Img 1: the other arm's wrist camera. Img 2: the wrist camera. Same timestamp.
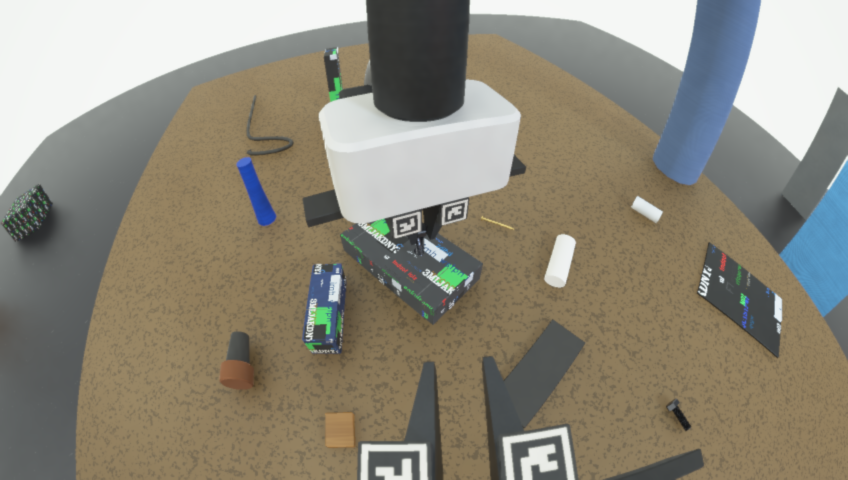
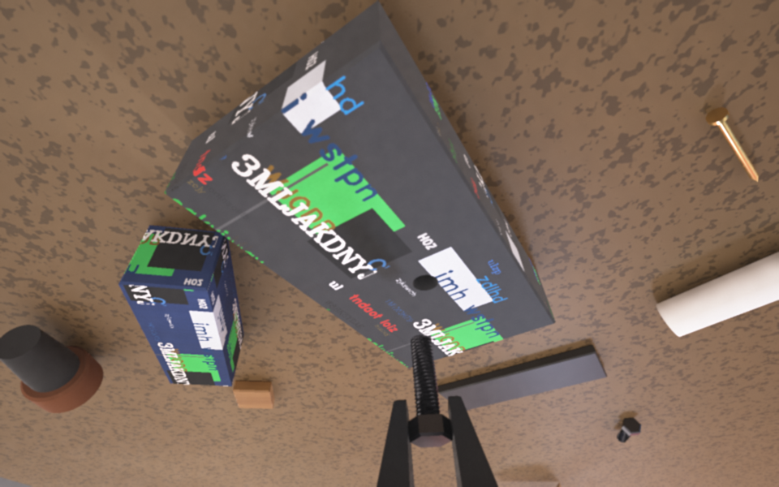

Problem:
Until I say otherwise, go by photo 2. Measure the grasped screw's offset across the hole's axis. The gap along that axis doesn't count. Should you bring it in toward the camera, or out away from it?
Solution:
In toward the camera
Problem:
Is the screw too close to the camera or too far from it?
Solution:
Too far
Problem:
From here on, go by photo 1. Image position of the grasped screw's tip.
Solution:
(420, 253)
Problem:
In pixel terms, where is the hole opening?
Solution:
(418, 250)
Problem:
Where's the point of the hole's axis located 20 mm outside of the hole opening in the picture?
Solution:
(418, 232)
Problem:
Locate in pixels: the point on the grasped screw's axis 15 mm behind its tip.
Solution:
(420, 238)
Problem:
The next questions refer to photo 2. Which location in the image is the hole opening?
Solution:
(425, 282)
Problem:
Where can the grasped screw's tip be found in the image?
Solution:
(421, 339)
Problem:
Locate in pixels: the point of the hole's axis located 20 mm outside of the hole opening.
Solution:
(433, 350)
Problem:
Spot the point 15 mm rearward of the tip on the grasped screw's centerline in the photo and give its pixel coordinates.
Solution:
(426, 394)
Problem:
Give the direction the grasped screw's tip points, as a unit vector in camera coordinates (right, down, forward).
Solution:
[-0.03, -0.74, 0.67]
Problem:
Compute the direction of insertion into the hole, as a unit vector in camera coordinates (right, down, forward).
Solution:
[-0.03, -0.74, 0.67]
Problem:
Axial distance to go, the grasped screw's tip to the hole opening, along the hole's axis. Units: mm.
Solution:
10.8 mm
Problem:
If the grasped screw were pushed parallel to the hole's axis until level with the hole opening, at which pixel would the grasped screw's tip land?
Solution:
(417, 306)
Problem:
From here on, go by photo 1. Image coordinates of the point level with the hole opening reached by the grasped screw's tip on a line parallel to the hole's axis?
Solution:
(420, 262)
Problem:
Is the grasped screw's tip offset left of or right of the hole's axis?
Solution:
right
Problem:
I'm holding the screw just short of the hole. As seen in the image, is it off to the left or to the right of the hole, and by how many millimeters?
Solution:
To the right, 1.1 mm
